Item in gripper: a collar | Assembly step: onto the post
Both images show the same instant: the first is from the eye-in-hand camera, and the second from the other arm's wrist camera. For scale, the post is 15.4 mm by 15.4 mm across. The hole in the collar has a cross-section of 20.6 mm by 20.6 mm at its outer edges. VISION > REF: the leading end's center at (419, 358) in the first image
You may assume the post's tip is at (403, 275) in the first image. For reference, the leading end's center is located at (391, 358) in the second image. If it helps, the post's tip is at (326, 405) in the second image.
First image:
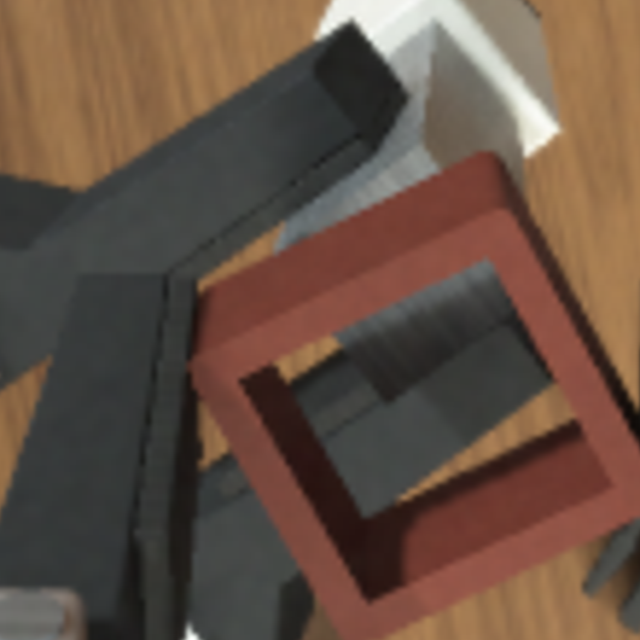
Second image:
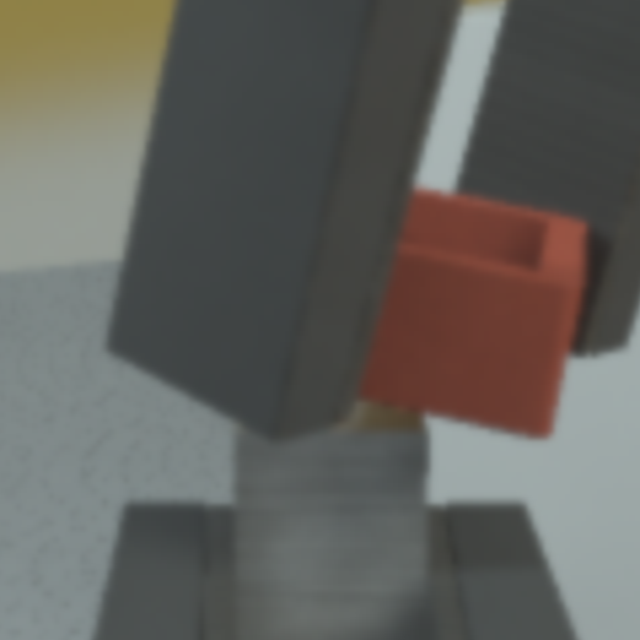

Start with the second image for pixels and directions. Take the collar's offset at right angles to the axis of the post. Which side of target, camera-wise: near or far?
Near.

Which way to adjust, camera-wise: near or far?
Far.

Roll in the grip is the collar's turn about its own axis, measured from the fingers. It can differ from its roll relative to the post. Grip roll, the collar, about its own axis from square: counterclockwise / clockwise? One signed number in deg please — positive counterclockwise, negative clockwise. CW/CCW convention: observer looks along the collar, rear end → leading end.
27.4

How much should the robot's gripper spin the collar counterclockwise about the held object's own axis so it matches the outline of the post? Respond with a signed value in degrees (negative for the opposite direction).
10.5

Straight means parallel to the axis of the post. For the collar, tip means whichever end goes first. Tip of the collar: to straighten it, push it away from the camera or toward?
Toward

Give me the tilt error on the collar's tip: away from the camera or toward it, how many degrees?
Away from the camera, 1.8°

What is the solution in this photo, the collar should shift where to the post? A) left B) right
A

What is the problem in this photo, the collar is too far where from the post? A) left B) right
B

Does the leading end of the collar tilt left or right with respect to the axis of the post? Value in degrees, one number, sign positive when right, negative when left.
-9.9

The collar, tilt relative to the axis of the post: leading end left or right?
Left
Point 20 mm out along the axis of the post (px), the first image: (393, 353)
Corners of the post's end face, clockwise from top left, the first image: (271, 256), (420, 143), (537, 294), (387, 406)
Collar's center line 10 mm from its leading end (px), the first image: (425, 422)
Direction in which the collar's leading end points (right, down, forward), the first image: [0.00, -0.20, 0.98]
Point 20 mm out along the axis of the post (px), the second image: (327, 162)
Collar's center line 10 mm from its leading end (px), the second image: (414, 238)
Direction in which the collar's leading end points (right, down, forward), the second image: [-0.17, 0.98, 0.13]
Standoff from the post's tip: 4.5 mm
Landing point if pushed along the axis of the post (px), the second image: (391, 412)
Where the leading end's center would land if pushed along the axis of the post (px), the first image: (421, 341)

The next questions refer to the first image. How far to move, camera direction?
5.2 mm toward the camera.

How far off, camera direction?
5.2 mm too far from the camera.
